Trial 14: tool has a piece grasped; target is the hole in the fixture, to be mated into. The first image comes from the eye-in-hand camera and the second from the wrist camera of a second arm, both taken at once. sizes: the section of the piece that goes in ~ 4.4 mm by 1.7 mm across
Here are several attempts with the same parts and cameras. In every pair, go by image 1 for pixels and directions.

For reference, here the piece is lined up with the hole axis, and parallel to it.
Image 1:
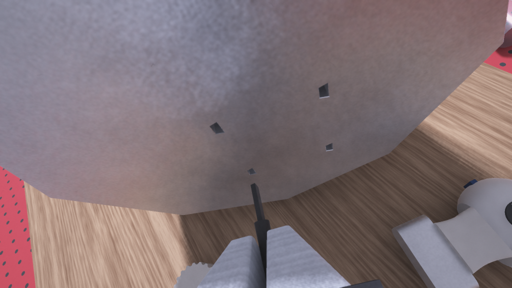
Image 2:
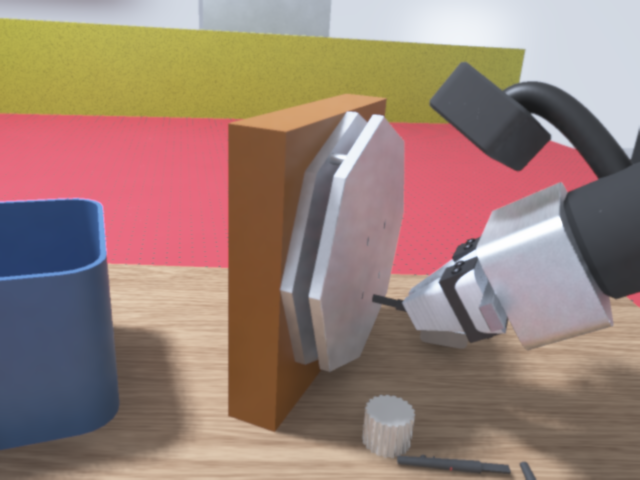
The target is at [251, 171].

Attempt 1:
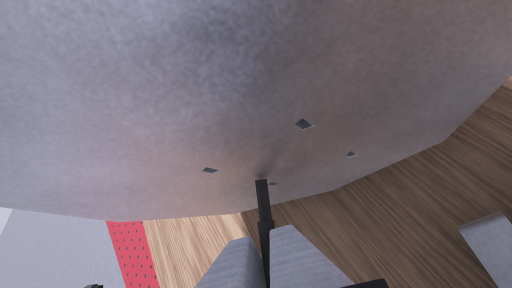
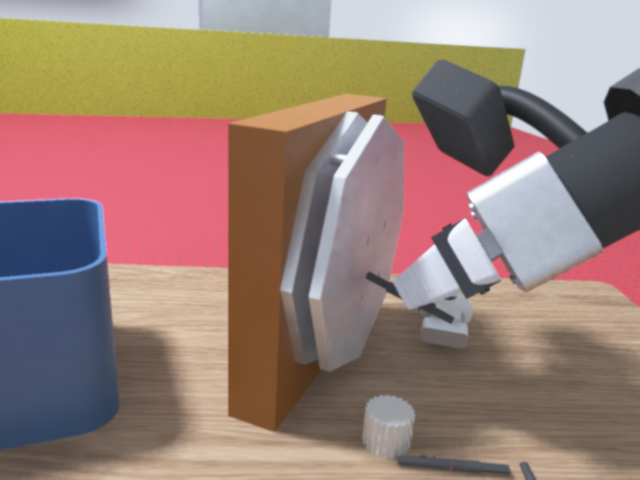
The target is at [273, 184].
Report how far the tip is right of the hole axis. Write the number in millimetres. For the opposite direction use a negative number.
-4
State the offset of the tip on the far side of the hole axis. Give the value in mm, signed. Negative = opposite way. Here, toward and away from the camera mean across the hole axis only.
-10
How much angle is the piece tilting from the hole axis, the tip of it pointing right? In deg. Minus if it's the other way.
+4
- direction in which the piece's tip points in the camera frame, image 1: [-0.12, -0.98, 0.17]

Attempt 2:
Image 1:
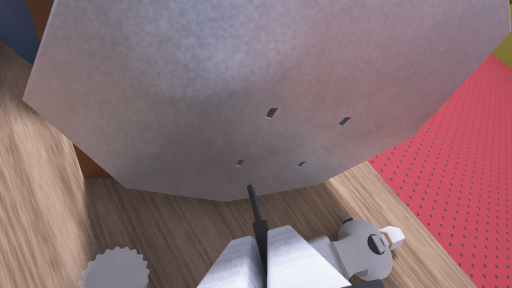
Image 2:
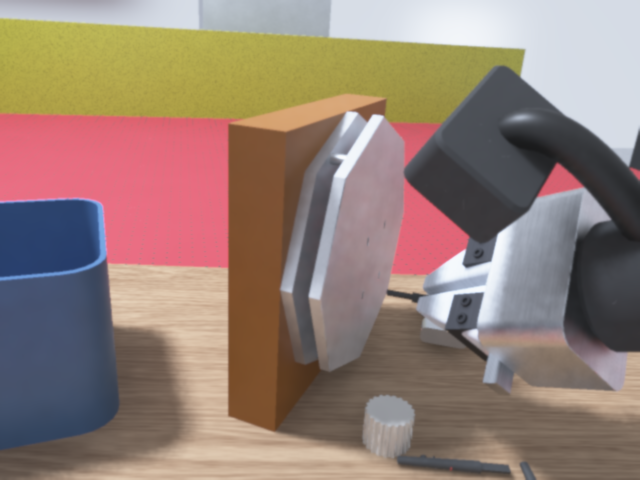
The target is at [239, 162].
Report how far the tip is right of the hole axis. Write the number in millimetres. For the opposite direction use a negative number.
+2
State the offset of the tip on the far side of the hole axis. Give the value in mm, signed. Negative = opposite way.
-5
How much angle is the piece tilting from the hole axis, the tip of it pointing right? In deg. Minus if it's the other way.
-3
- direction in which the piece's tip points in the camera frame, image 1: [-0.24, -0.81, 0.53]

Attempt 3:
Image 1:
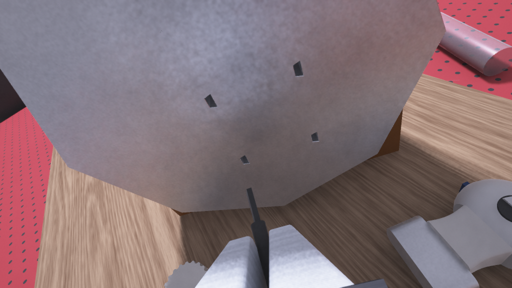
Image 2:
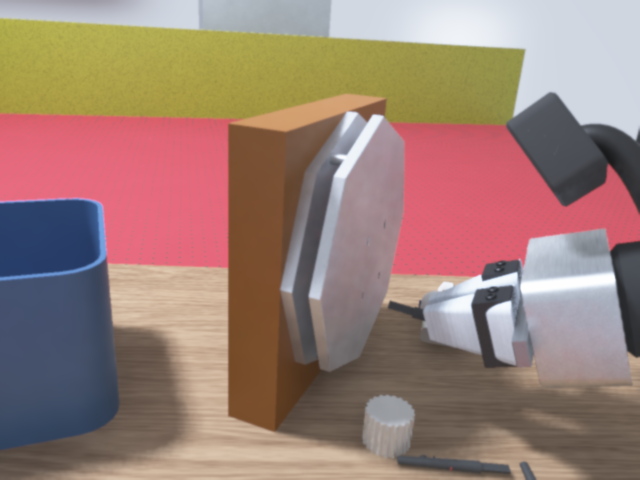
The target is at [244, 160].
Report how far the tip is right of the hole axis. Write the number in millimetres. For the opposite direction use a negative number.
0
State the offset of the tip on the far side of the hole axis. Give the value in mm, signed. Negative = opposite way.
+1
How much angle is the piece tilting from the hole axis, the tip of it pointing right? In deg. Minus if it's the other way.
-8
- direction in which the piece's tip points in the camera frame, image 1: [-0.25, -0.73, 0.64]

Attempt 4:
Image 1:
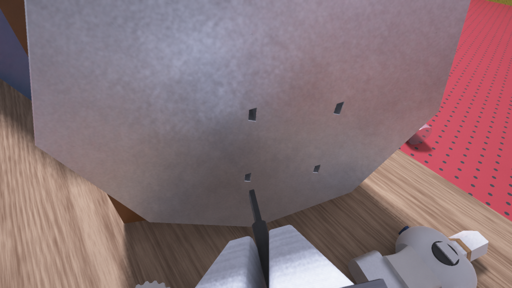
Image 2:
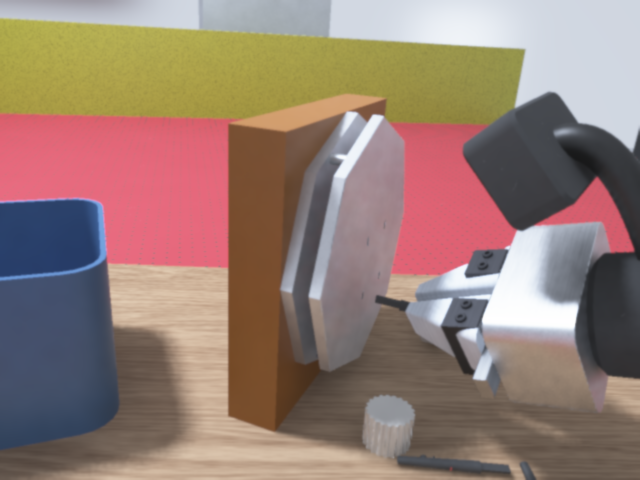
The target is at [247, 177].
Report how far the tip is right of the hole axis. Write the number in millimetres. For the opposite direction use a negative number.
0
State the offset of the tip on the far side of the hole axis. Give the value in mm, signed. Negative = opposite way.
0
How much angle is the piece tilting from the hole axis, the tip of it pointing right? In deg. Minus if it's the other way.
0
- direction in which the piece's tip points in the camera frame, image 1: [-0.21, -0.68, 0.70]
